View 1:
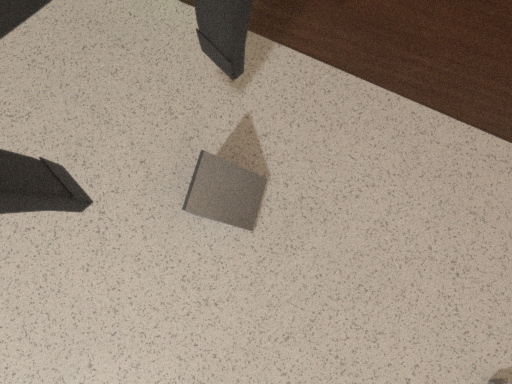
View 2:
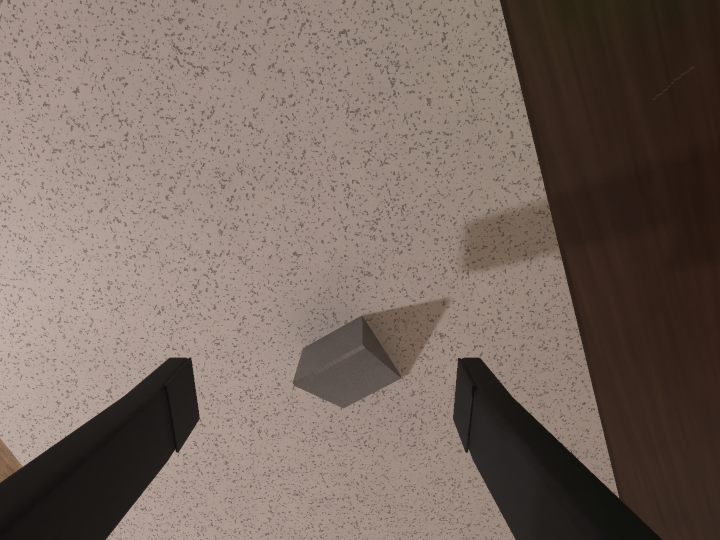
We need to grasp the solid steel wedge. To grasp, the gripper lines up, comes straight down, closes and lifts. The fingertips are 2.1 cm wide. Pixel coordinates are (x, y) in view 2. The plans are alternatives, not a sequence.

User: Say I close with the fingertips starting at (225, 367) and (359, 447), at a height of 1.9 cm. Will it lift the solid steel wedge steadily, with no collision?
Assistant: No.

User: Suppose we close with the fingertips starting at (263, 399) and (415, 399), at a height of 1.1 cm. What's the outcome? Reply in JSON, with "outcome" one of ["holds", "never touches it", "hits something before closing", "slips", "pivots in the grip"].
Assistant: {"outcome": "slips"}
